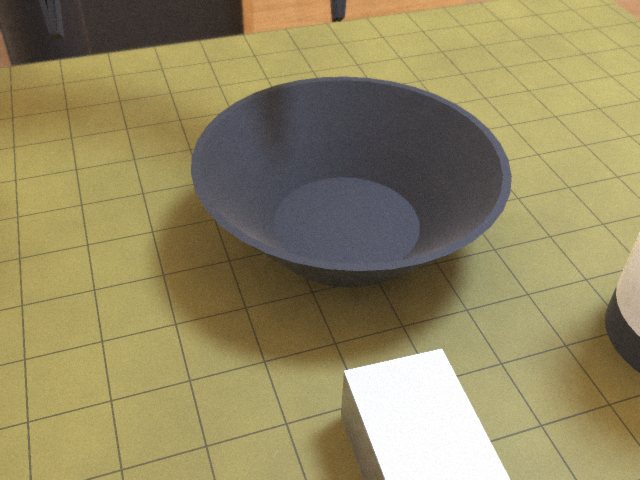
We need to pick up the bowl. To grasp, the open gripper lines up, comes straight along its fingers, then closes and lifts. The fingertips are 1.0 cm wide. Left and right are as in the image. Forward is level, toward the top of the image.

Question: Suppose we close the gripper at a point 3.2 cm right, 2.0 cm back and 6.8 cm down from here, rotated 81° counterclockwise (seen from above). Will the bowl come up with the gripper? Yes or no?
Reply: No
